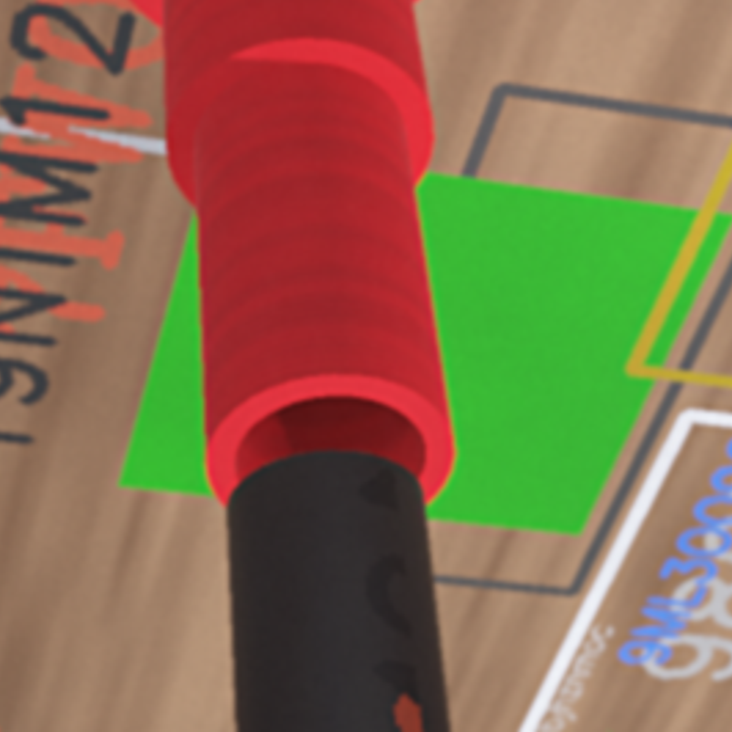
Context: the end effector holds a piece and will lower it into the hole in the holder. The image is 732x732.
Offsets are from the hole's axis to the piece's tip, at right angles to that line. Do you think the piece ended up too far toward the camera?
Yes
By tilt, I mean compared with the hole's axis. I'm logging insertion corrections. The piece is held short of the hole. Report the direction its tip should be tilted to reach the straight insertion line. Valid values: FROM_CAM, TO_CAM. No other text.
FROM_CAM
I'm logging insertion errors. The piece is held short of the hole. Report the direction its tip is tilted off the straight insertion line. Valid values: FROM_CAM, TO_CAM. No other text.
TO_CAM
